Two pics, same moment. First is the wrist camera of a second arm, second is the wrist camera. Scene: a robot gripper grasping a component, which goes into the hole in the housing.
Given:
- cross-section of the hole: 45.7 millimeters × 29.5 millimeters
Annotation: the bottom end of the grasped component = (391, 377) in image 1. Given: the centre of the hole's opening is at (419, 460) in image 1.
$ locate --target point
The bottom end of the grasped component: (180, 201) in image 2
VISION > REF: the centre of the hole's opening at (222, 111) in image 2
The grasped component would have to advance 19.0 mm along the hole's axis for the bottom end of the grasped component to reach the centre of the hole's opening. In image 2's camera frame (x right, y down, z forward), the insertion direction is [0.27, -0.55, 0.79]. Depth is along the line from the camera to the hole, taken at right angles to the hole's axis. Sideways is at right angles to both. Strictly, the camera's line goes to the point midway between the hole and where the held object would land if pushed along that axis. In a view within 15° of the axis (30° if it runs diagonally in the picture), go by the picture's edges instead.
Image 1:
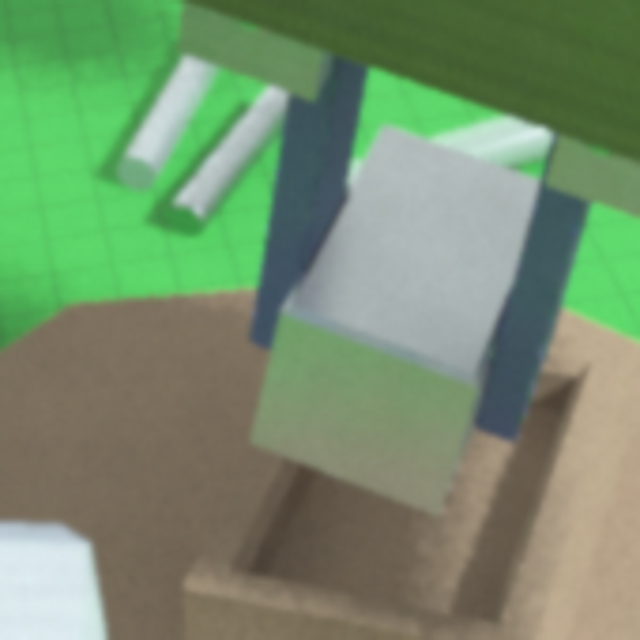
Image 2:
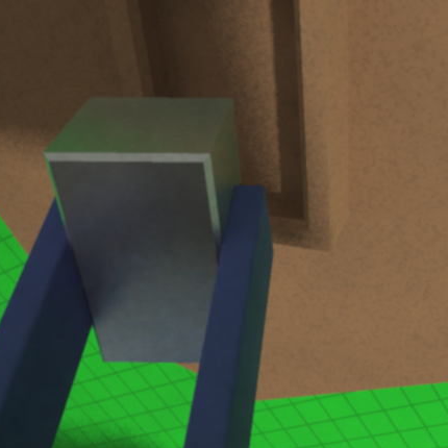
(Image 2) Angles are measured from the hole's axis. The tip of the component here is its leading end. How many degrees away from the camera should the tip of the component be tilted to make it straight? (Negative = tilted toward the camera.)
-10°
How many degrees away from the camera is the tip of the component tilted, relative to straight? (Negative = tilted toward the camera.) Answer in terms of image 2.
10°
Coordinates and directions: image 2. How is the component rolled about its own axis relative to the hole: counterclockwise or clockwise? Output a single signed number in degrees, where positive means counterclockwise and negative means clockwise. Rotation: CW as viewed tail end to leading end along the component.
0
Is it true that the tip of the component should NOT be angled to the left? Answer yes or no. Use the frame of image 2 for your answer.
yes
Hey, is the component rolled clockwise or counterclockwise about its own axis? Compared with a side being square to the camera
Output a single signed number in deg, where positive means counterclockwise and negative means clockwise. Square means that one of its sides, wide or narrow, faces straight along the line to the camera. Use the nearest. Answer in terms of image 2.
27
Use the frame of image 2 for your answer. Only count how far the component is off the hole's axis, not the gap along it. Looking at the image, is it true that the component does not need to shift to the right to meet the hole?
Yes
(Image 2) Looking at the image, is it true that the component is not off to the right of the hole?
No
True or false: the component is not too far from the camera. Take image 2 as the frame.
False
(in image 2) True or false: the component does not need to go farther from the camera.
True
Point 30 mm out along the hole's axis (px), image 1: (412, 258)
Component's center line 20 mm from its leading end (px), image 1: (427, 246)
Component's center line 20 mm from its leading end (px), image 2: (150, 269)
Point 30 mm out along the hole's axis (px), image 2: (141, 188)
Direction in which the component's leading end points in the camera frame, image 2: [0.02, -0.57, 0.82]
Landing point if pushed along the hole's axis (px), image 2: (224, 152)
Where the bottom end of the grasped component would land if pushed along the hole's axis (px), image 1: (396, 506)
